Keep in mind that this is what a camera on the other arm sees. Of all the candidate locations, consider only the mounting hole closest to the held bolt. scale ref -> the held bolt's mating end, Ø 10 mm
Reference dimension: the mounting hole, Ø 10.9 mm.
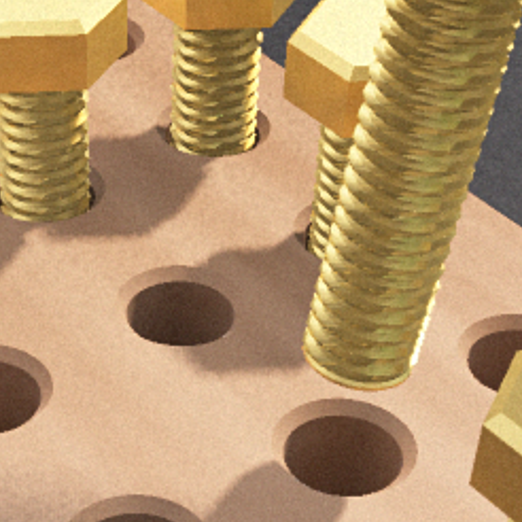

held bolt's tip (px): [356, 358]
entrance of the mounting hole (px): [344, 445]
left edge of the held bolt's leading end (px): [302, 346]
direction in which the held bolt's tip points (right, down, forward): [-0.13, 0.70, 0.70]
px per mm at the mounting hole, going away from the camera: 7.4
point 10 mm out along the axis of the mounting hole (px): [356, 359]
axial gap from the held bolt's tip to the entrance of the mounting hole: 10 mm
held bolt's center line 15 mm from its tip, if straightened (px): [377, 209]
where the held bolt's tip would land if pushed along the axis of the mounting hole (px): [345, 440]
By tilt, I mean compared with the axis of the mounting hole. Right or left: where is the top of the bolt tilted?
right
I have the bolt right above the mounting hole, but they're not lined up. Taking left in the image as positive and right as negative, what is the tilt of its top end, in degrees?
-6°
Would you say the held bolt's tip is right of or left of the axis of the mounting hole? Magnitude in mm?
0 mm
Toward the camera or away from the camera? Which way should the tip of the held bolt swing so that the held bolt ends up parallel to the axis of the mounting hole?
away
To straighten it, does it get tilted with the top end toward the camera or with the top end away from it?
Top toward
